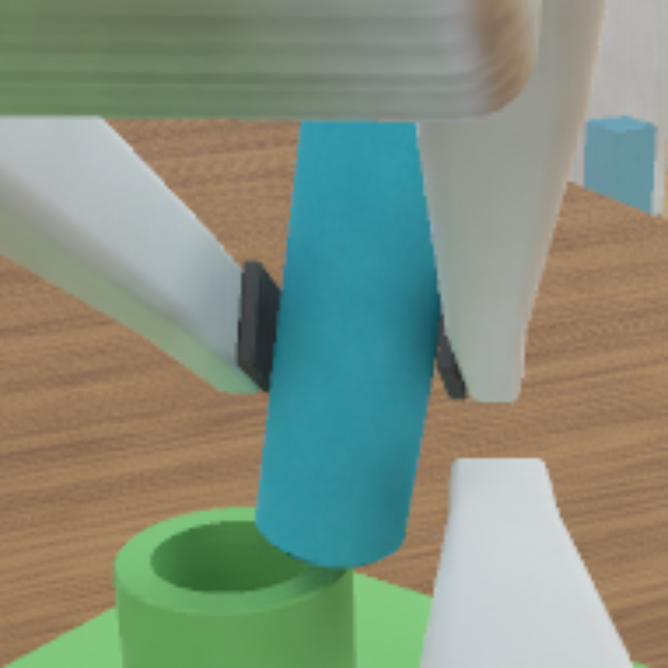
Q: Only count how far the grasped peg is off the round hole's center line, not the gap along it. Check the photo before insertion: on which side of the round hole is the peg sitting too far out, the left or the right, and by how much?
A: The right, 11.8 mm
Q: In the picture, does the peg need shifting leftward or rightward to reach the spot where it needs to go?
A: It needs shifting leftward.
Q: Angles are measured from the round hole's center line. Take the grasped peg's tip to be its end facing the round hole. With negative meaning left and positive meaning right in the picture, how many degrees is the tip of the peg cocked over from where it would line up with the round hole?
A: -9°
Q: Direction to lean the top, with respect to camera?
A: Away from the camera.
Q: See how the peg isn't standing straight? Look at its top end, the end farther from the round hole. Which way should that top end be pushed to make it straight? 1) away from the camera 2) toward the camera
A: 1
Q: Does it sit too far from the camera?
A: No.
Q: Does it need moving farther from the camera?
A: Yes.
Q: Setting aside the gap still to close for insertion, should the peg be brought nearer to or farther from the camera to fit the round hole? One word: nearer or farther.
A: farther
